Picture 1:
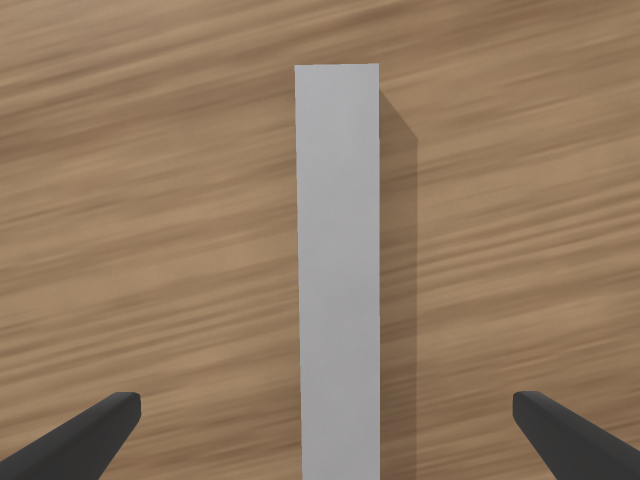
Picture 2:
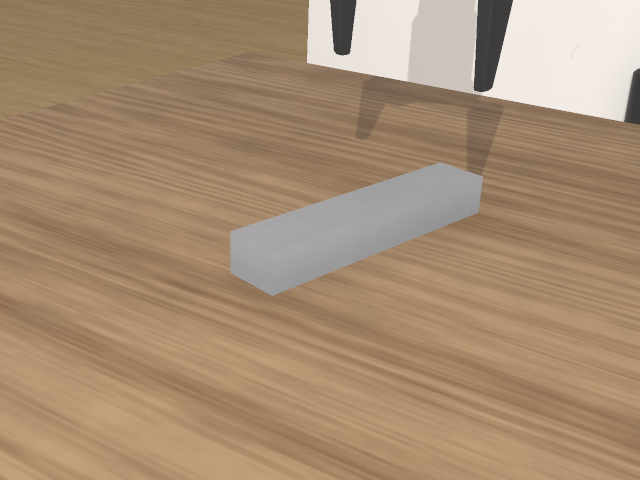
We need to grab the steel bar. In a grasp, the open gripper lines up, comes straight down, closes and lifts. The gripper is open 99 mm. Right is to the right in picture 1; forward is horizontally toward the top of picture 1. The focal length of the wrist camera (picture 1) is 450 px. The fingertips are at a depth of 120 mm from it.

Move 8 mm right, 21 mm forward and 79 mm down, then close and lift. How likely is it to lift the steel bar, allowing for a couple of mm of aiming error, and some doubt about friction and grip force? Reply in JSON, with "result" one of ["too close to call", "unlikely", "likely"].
{"result": "too close to call"}
